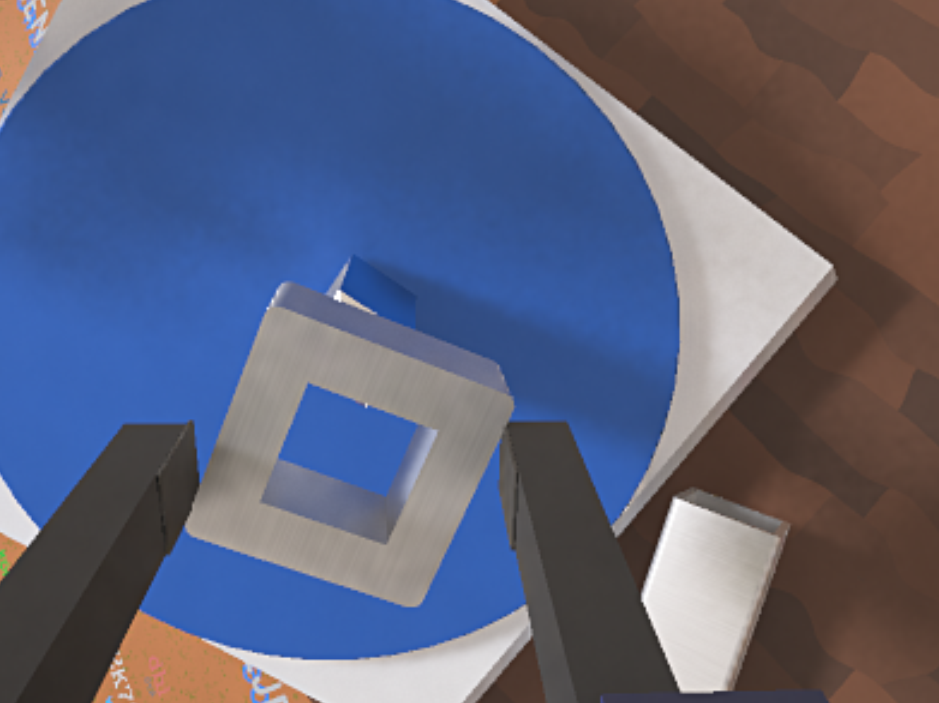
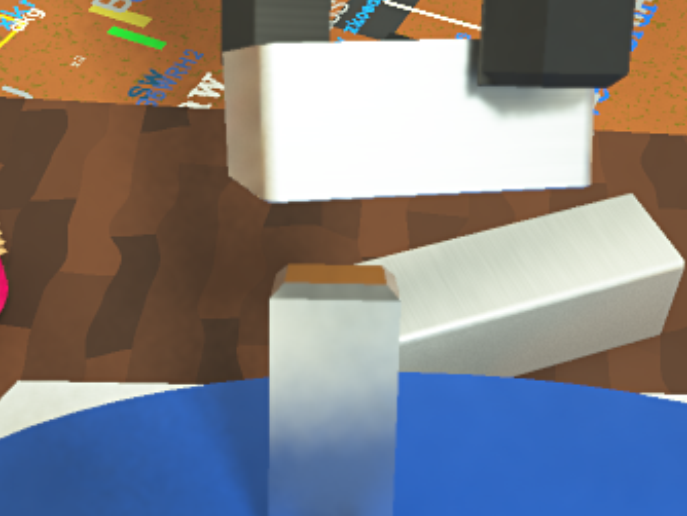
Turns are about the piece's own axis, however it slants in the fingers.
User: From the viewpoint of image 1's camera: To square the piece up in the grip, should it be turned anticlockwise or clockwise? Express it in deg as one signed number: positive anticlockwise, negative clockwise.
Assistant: 23

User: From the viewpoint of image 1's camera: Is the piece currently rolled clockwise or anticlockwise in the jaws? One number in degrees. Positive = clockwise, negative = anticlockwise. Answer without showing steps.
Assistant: 23

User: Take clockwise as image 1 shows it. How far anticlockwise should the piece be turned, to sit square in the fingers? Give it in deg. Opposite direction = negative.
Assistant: 23
